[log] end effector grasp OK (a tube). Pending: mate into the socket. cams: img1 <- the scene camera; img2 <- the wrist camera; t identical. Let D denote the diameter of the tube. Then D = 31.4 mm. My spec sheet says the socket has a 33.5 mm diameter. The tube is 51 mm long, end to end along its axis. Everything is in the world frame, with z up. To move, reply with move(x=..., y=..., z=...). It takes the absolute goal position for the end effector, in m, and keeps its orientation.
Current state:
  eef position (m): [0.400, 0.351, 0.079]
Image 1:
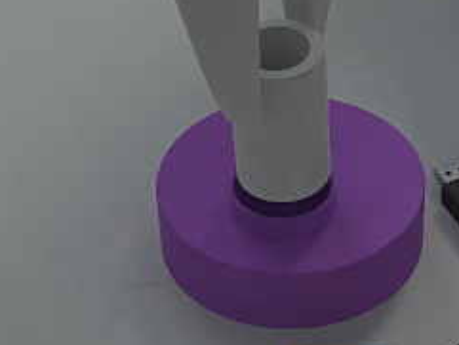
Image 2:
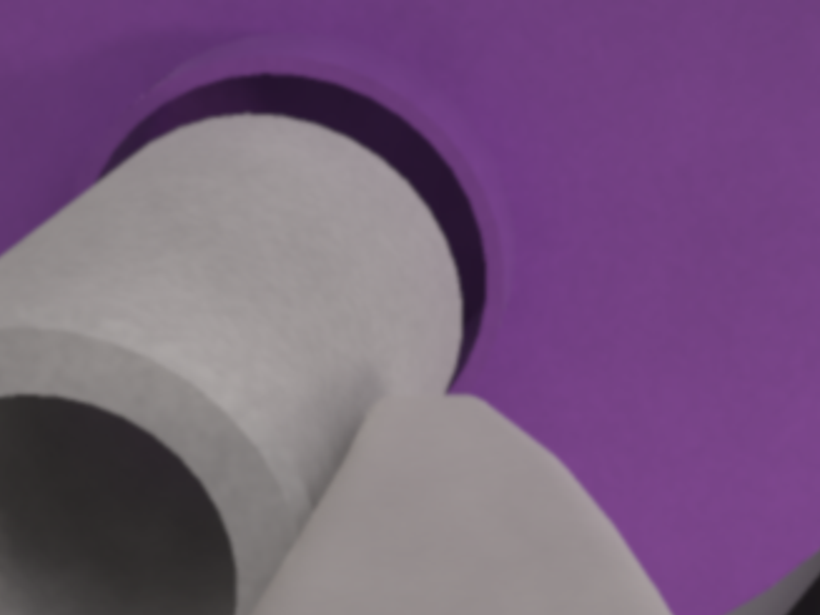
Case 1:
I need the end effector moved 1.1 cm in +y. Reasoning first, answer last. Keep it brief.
Now at [0.400, 0.351, 0.079]
Move by [0.000, 0.011, 0.000]
x: 0.400 + 0.000 = 0.400
y: 0.351 + 0.011 = 0.362
z: 0.079 + 0.000 = 0.079
=> move(x=0.400, y=0.362, z=0.079)
